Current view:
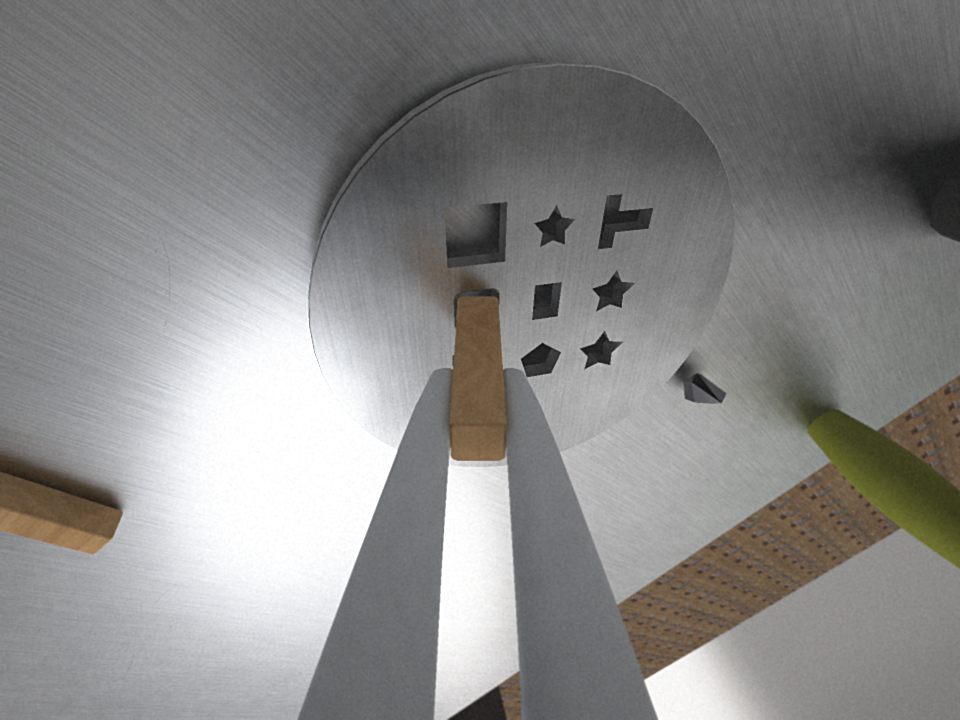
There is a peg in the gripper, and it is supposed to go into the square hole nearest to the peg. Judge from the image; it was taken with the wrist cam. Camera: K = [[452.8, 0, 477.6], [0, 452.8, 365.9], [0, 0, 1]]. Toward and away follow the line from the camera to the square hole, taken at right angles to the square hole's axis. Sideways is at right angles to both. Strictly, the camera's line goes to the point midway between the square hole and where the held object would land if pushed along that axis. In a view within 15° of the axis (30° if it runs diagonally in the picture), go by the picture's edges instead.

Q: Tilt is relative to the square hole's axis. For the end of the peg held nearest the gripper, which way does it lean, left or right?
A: left
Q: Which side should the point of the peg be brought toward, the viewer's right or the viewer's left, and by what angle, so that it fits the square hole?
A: The viewer's left, 14°
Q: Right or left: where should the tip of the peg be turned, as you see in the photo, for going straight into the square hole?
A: left
